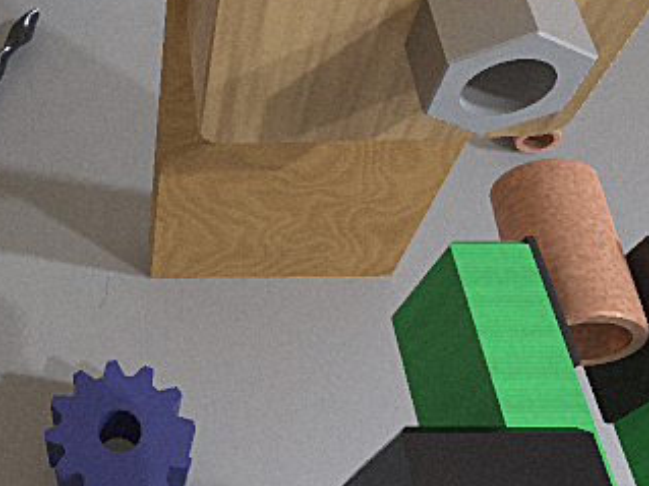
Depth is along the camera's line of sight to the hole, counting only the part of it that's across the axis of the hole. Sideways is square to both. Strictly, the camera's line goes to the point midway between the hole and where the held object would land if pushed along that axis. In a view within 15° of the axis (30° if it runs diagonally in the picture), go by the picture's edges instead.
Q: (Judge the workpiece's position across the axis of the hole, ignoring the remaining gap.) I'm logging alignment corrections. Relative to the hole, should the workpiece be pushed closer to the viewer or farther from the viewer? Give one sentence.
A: It should be pushed farther from the viewer.
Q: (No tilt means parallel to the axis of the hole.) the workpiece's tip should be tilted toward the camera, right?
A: yes
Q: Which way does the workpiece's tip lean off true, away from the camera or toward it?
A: Away
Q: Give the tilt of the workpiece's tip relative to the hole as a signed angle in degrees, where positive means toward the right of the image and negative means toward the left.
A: +2°
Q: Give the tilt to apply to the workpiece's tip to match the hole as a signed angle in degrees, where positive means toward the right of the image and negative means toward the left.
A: -2°
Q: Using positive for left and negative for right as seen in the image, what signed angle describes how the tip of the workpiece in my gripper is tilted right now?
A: -2°
